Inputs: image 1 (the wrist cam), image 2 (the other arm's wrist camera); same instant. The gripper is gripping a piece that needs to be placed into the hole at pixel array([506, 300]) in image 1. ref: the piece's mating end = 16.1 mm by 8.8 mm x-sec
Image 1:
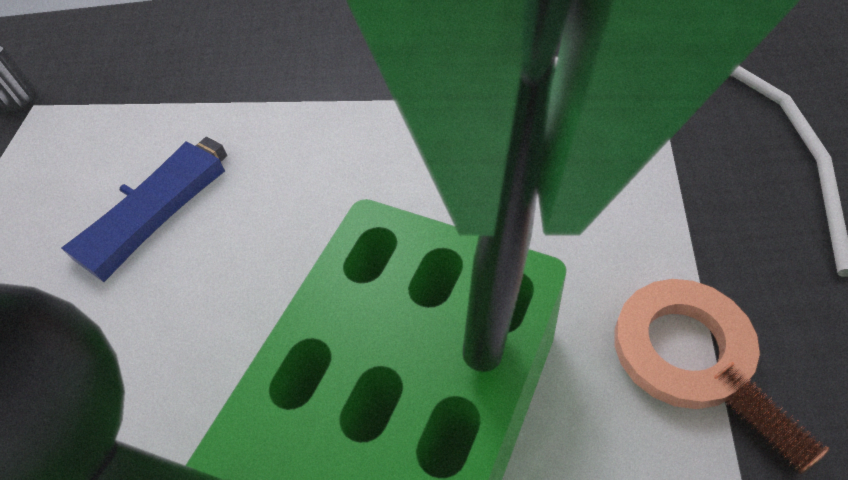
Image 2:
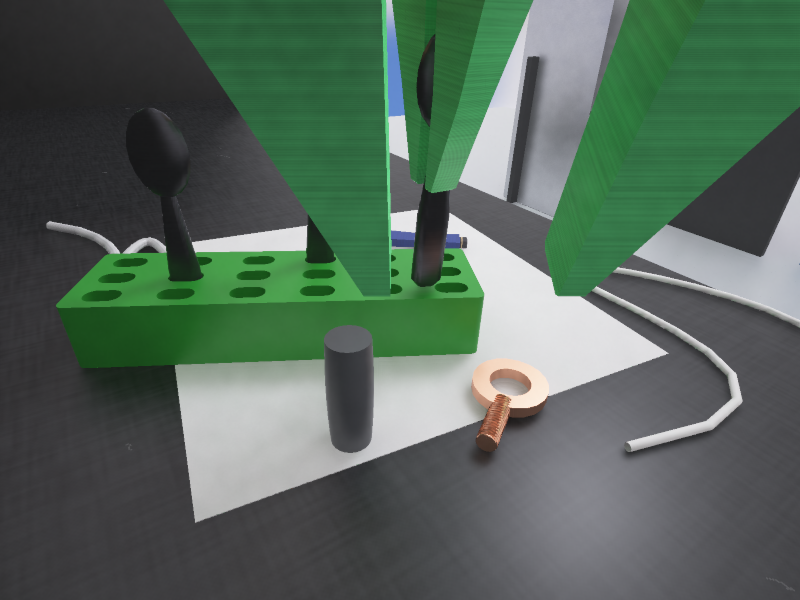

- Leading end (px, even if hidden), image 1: (484, 346)
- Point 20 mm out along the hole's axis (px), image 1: (508, 255)
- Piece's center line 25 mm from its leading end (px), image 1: (494, 290)
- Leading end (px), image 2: (425, 283)
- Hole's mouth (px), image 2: (451, 287)
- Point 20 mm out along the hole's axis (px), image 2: (454, 253)
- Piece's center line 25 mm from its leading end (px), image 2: (430, 242)
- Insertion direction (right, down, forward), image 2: [-0.03, 0.86, 0.51]
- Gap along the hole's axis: 2.6 mm
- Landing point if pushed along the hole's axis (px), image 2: (424, 288)
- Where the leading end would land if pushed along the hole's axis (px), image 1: (484, 351)
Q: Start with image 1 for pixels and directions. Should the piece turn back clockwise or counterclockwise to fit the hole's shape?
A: clockwise
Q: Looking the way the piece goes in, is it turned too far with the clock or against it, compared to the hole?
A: Against it
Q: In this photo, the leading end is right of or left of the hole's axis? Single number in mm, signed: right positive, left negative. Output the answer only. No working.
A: -4.9
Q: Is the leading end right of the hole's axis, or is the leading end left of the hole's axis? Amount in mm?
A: 4.9 mm left
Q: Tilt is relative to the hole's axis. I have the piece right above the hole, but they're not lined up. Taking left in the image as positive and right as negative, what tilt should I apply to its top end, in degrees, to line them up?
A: 4.9°
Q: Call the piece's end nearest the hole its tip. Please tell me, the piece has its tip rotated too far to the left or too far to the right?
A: Too far to the left.
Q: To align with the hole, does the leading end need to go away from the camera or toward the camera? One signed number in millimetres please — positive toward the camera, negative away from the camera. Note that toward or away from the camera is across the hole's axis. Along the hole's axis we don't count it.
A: -13.5
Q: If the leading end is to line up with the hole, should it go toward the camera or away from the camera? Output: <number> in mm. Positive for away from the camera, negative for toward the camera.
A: +13.5
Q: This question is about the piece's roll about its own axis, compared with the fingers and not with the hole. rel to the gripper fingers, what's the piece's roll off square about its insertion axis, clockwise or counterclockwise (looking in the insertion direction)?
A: clockwise
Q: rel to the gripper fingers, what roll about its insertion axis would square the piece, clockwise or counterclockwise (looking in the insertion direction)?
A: counterclockwise
